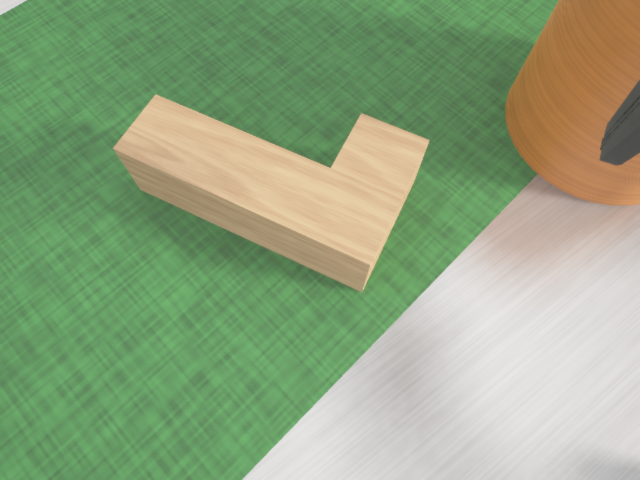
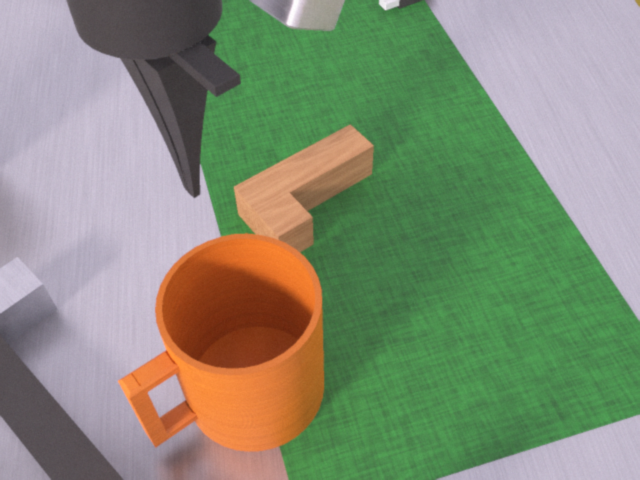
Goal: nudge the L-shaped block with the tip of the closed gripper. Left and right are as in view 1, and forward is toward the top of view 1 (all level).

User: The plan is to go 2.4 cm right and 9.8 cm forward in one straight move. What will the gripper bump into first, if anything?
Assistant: The mug
